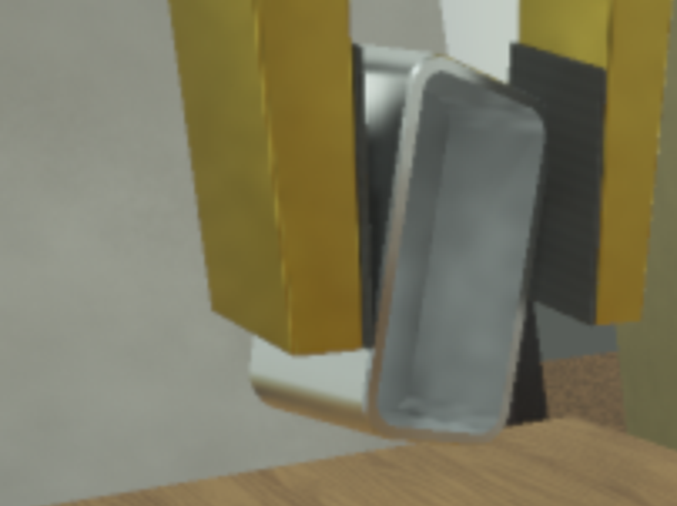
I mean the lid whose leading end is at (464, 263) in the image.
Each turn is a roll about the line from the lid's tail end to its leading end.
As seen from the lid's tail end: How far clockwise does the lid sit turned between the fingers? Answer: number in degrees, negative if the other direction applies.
-16

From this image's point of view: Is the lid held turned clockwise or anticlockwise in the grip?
clockwise

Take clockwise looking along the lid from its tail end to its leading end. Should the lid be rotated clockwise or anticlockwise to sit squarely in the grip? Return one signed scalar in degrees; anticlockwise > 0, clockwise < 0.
-16

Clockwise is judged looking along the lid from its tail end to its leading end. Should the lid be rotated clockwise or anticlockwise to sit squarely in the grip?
clockwise
